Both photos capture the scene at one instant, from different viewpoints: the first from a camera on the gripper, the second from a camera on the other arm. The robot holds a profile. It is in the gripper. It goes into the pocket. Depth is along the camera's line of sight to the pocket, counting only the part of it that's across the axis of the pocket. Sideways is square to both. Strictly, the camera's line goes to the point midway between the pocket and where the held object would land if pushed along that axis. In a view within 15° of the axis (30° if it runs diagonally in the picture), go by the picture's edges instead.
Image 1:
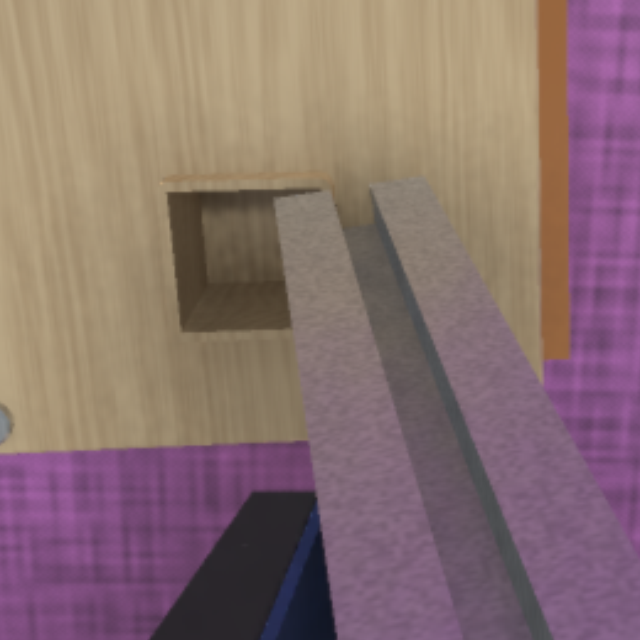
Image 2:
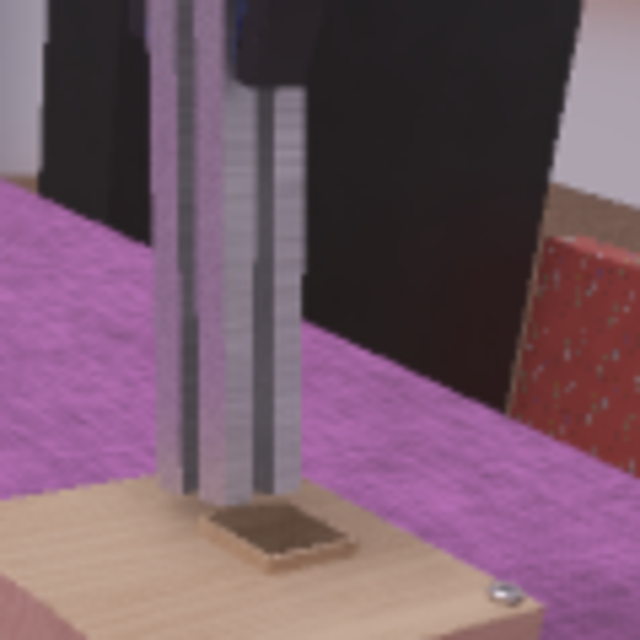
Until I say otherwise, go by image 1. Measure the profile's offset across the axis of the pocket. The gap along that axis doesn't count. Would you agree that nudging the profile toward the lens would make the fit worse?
Yes

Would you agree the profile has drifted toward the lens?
Yes

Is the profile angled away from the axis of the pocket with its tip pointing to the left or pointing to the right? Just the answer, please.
Left

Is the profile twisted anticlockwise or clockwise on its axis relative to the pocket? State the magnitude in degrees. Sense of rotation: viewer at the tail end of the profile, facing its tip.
4.7° anticlockwise

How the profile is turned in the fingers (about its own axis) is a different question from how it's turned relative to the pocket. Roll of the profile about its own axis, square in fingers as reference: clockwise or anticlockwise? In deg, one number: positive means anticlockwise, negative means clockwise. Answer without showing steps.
4.7

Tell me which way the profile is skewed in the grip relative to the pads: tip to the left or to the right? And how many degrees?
15.6° left

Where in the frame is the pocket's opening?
(250, 261)

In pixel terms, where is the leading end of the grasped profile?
(360, 256)

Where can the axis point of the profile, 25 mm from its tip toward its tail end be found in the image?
(381, 324)

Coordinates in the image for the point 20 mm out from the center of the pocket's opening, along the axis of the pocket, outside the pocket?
(224, 315)

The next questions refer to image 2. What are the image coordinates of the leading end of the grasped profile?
(228, 489)

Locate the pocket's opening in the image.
(278, 527)

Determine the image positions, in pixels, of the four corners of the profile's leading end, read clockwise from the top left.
(157, 489), (231, 474), (299, 490), (225, 506)

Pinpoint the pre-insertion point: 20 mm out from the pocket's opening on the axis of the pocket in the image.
(290, 428)

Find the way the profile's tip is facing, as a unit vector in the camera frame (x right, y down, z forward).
[0.00, 0.94, 0.34]

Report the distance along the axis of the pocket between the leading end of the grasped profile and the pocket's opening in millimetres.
2 mm

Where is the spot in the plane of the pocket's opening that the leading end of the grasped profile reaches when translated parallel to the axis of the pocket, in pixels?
(227, 501)

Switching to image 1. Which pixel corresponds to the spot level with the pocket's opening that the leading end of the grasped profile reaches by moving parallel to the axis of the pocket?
(361, 251)

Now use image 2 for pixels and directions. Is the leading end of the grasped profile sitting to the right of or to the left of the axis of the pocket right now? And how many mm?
11 mm left
